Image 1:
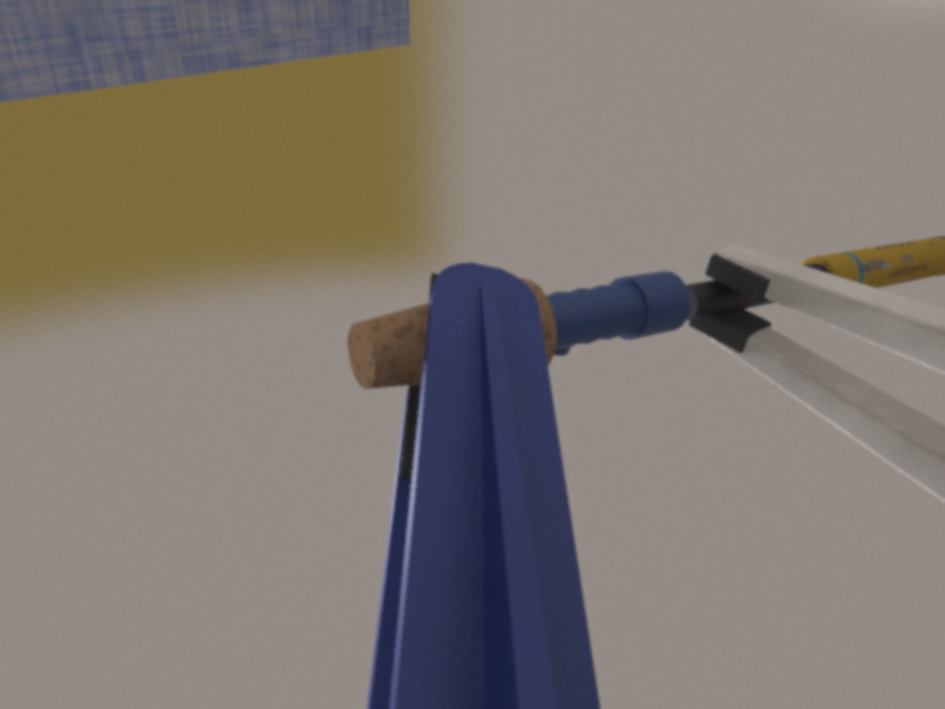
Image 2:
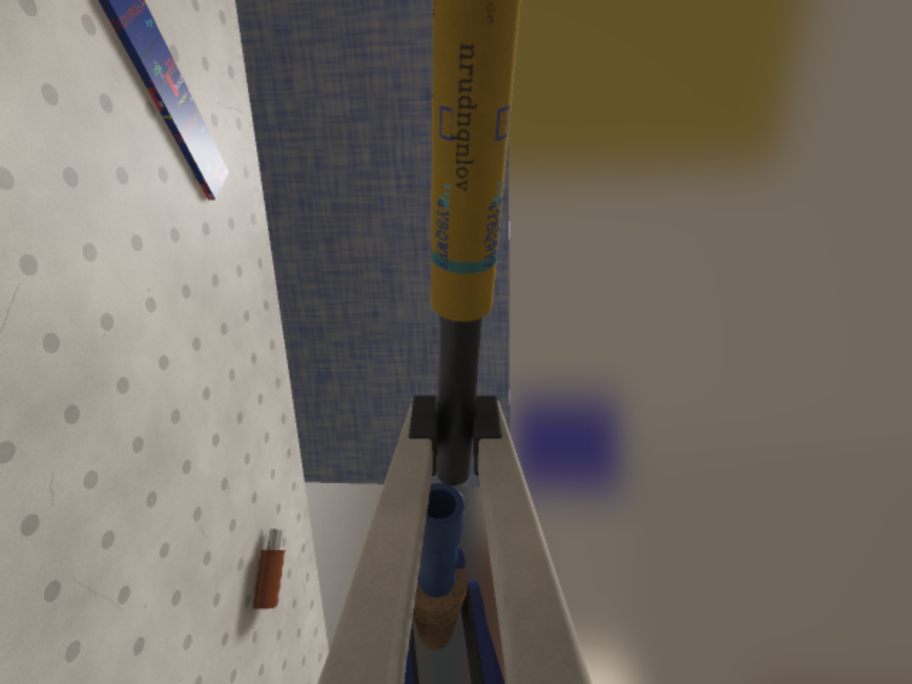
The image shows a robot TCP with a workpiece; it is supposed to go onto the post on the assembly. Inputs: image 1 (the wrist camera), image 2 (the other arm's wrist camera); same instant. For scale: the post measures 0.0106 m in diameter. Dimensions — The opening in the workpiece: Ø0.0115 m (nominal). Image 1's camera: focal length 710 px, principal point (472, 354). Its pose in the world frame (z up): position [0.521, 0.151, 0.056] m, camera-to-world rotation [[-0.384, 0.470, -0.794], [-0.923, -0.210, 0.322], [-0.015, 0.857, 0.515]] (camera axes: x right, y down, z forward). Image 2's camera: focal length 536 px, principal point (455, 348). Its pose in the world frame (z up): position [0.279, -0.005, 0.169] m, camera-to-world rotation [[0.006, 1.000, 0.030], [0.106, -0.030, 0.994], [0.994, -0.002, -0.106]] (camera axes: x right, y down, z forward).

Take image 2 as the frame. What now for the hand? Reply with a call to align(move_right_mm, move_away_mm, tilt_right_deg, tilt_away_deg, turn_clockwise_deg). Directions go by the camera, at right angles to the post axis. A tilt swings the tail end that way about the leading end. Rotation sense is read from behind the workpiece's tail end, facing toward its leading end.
align(4.2, 3.5, 0, 0, 0)

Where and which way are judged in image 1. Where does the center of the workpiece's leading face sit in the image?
(667, 301)

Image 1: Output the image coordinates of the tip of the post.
(683, 303)

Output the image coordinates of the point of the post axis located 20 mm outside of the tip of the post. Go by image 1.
(633, 312)

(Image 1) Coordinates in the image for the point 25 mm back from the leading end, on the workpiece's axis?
(599, 313)

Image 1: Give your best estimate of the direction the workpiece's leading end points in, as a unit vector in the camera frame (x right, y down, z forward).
[0.85, -0.17, 0.50]

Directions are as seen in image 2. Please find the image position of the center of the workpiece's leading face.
(438, 503)

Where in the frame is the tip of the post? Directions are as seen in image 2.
(453, 472)

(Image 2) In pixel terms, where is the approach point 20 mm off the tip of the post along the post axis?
(451, 509)

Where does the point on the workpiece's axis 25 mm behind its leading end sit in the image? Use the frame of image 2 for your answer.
(437, 546)

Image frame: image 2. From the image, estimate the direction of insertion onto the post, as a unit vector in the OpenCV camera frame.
[0.03, -0.78, -0.62]

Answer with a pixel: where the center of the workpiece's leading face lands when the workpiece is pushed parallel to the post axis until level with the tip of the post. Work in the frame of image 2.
(439, 480)

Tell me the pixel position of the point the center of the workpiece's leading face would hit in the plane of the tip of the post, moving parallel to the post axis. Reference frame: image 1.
(696, 295)
